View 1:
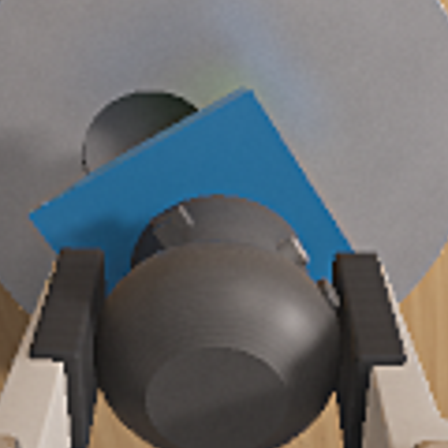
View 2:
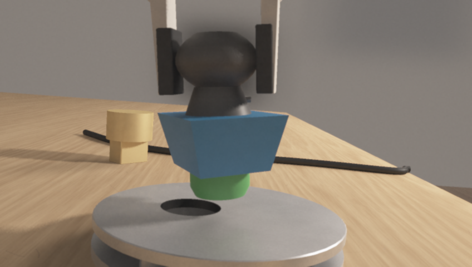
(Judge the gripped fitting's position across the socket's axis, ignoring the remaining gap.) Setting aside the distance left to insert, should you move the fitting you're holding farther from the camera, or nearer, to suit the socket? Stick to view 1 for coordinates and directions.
Nearer
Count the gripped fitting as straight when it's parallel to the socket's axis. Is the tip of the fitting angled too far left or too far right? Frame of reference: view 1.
Too far right
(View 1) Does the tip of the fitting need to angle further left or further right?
Further left
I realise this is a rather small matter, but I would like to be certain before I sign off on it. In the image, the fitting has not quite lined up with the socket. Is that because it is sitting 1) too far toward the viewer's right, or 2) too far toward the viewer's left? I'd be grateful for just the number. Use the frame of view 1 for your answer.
1
